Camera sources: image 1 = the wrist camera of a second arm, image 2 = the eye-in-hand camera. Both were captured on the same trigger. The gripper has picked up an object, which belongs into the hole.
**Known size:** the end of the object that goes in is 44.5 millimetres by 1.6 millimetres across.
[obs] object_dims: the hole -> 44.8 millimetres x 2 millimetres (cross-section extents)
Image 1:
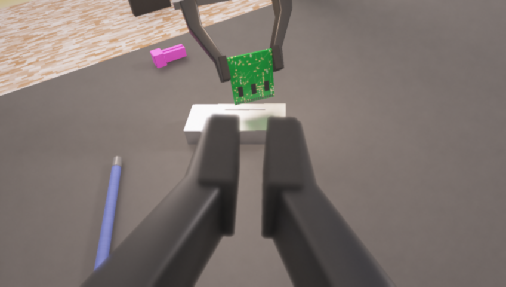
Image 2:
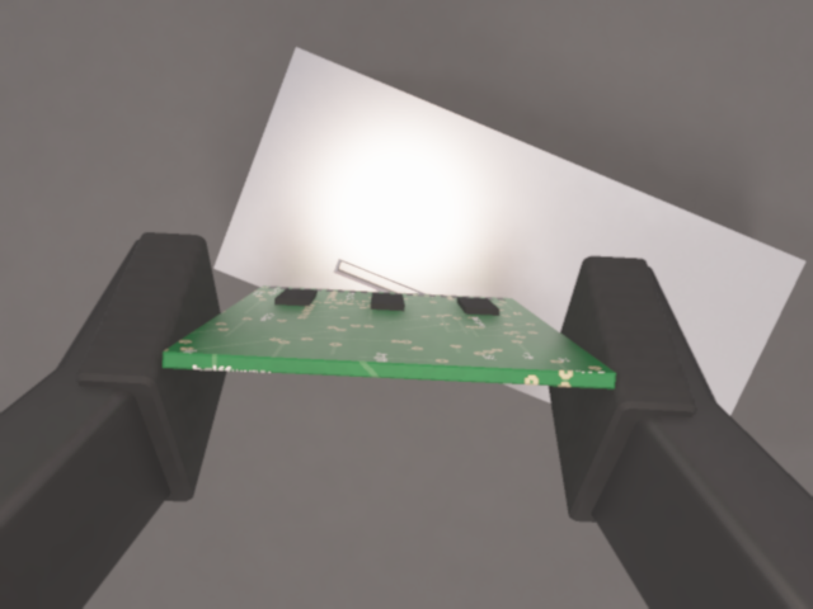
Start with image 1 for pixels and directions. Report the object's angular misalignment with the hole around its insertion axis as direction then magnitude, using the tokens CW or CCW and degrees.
CCW 19

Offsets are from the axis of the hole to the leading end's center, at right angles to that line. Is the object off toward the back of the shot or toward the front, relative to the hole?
Toward the front

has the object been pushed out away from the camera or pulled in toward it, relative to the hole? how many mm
pulled in toward the camera, 1.4 mm
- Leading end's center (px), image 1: [254, 100]
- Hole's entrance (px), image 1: [244, 109]
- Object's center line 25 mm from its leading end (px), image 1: [252, 80]
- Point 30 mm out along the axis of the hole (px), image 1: [242, 86]
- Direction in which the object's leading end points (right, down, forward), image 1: [0.09, 0.72, 0.69]
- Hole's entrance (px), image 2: [444, 309]
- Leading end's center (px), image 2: [387, 296]
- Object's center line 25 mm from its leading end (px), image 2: [388, 319]
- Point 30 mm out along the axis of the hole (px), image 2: [458, 337]
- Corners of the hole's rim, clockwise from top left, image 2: [340, 261], [551, 347], [547, 356], [336, 271]
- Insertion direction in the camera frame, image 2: [0.00, -0.14, 0.99]
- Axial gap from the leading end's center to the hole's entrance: 11.2 mm
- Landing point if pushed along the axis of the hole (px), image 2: [388, 289]
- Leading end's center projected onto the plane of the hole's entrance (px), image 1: [255, 108]

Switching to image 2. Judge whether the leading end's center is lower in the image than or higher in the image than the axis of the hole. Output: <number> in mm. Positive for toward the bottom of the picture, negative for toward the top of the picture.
-4.0

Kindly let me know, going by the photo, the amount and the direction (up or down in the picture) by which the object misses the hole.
Up, 4.0 mm

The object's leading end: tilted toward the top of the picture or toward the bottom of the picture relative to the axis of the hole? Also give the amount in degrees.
0 degrees
